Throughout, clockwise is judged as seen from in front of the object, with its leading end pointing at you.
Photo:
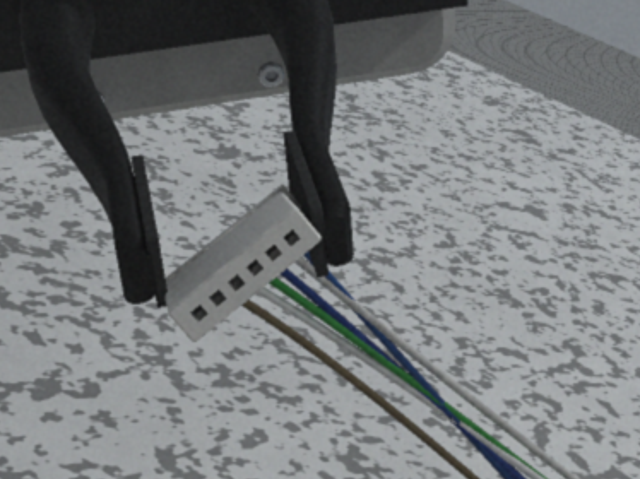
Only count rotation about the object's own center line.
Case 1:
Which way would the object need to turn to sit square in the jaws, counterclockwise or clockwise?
clockwise
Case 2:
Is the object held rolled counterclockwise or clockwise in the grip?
counterclockwise
